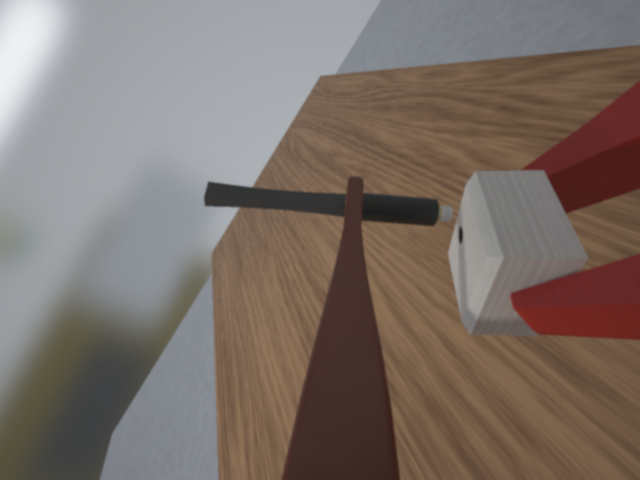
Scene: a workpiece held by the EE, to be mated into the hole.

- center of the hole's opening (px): (460, 235)
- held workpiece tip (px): (449, 213)
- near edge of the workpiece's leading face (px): (452, 213)
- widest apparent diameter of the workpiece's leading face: 15 px
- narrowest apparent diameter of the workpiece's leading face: 6 px
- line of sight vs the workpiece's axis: 66°
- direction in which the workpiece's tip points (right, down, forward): [0.99, 0.07, 0.10]
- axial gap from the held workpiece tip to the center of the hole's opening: 2.1 mm
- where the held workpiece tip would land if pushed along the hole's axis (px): (456, 213)
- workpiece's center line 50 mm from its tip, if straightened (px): (281, 214)
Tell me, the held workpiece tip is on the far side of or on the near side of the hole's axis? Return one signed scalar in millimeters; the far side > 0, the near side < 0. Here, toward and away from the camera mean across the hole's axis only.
4.7
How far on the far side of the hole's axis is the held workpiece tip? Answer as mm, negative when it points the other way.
4.7
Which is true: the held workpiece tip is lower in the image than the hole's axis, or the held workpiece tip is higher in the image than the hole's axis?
higher
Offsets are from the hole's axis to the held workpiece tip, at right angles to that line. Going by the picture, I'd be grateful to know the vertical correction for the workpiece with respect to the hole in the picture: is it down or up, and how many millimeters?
Down, 6.1 mm
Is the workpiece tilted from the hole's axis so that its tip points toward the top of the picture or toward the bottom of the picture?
down
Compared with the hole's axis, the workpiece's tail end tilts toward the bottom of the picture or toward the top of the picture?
up
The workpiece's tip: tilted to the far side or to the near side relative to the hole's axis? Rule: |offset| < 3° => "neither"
far side
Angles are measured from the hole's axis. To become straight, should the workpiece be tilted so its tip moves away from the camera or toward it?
It should be tilted so its tip moves toward the camera.
